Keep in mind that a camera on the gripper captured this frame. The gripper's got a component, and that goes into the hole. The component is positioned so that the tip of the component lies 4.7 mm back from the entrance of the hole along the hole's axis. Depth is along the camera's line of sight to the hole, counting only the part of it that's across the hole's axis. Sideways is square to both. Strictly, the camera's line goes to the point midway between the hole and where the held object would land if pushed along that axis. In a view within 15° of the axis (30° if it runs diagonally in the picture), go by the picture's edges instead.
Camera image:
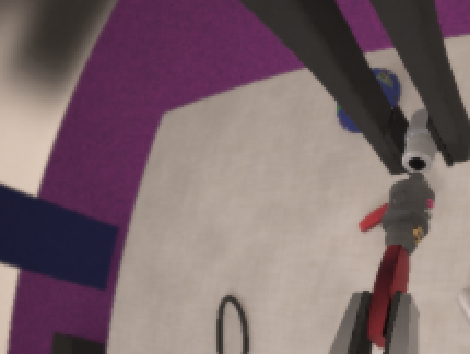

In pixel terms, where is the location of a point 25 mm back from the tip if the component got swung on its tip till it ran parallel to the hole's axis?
[402, 233]
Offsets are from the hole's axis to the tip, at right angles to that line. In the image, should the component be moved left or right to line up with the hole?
Left
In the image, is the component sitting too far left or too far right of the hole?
Right
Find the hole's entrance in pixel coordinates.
[417, 164]
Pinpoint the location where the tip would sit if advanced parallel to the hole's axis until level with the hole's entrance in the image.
[419, 167]
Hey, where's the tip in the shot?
[417, 176]
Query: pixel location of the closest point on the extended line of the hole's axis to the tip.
[414, 173]
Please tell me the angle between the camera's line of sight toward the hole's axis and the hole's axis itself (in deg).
45
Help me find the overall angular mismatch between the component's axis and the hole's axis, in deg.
0
